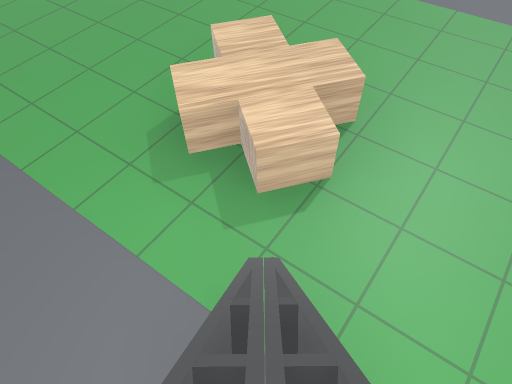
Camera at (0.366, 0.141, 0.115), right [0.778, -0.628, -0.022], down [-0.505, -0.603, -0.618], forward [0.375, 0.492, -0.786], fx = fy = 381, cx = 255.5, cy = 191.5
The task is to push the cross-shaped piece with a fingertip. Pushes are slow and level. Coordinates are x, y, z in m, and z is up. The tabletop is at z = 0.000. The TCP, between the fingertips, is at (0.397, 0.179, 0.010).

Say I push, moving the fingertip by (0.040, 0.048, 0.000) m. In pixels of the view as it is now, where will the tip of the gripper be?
(265, 133)

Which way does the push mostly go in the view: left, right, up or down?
up

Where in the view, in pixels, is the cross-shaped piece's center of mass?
(265, 93)

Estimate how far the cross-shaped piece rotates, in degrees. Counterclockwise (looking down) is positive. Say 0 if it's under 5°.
0

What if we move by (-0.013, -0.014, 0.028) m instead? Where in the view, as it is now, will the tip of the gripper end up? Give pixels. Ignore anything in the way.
(255, 307)

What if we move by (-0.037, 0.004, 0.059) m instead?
(43, 230)

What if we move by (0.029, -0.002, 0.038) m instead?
(358, 147)
